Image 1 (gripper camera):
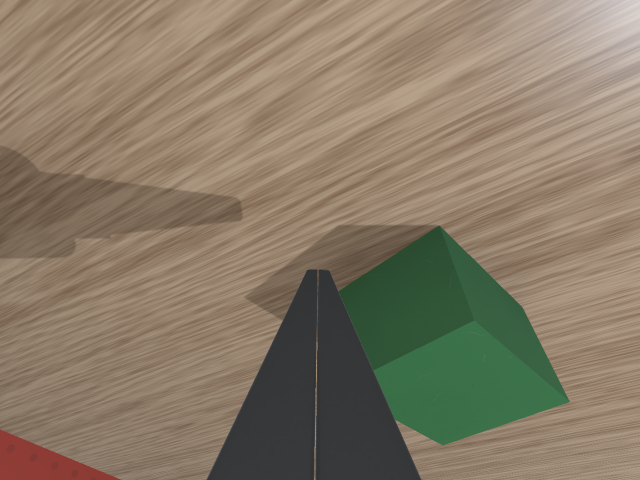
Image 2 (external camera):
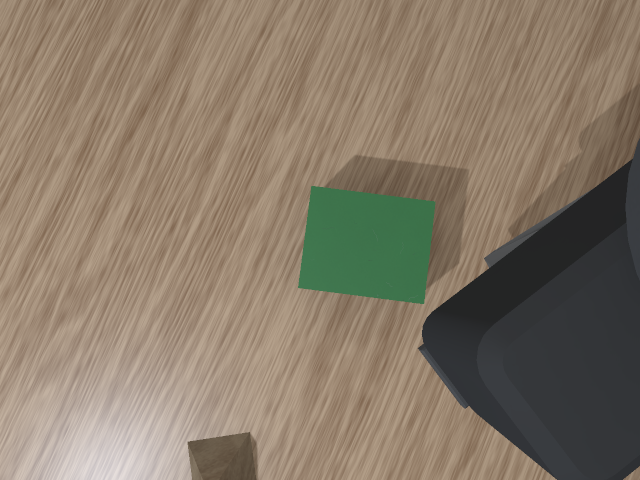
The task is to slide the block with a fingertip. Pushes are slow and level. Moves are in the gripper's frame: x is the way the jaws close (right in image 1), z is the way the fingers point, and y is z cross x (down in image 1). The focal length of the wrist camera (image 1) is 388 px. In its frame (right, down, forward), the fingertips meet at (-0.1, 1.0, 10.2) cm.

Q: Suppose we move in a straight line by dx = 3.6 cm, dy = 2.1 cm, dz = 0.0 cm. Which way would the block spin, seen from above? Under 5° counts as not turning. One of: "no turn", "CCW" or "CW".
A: CW
